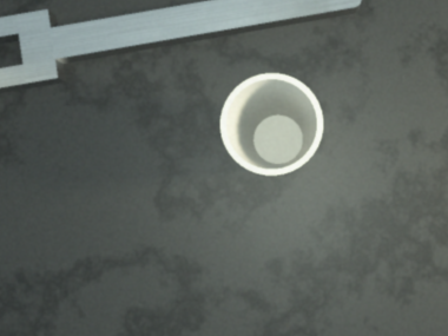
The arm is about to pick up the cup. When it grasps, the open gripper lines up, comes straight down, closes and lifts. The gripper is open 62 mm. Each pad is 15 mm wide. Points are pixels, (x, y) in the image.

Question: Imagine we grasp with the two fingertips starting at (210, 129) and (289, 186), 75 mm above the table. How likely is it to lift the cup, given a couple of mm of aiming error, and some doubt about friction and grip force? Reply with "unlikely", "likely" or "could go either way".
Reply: could go either way
